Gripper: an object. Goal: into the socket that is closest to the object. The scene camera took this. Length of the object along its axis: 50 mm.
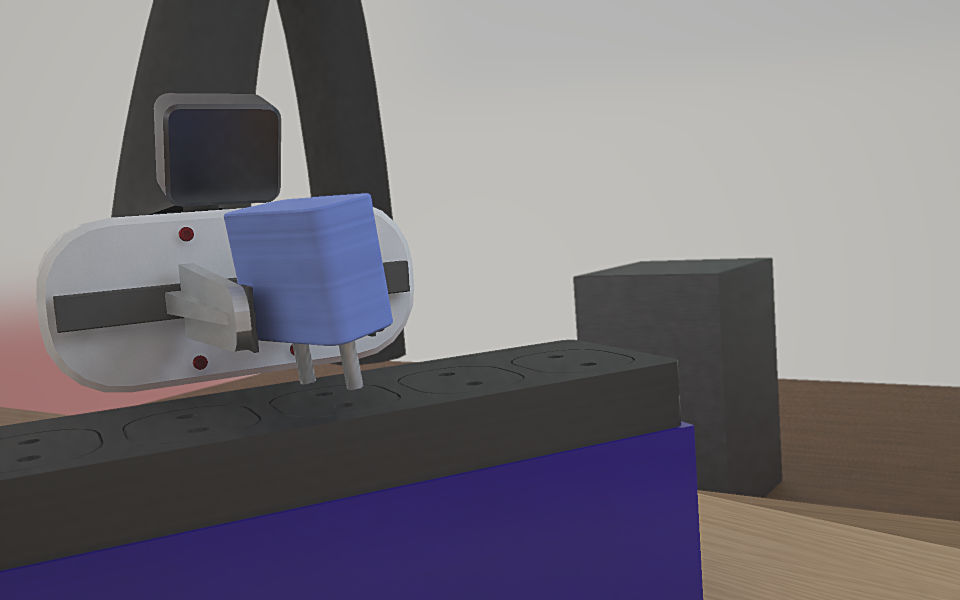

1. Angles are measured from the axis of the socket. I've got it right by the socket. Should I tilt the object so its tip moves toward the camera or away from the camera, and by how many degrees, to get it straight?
Tip toward the camera, 6°
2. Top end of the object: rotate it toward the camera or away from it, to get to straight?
Away
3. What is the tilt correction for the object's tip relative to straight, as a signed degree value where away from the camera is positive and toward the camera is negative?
-6°
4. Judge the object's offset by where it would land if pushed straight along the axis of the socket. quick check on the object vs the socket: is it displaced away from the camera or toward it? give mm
away from the camera, 2.7 mm
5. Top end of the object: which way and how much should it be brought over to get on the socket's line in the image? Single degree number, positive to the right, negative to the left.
5°
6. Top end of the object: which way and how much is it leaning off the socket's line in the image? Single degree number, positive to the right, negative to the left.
-5°
